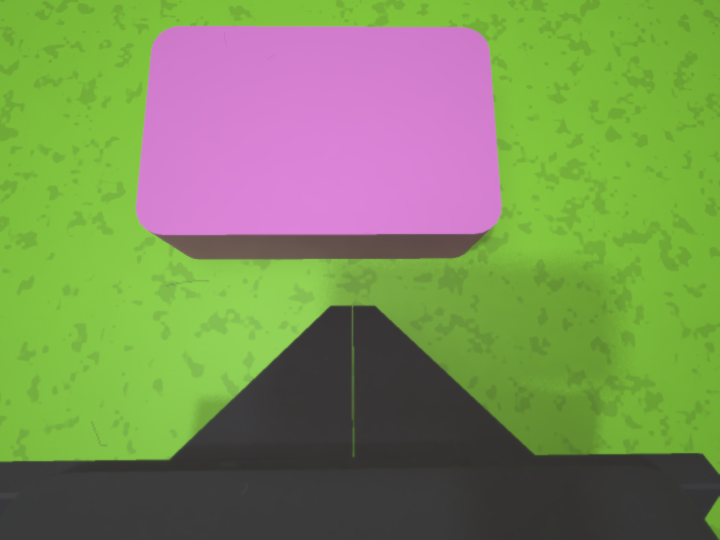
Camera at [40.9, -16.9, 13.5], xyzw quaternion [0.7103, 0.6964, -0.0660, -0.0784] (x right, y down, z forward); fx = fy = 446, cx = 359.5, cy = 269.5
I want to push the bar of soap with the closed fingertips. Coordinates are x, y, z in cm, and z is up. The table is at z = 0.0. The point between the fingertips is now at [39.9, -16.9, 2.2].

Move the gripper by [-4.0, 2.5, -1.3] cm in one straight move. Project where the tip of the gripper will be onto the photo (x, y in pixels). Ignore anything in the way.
[432, 190]

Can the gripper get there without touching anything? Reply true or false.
false
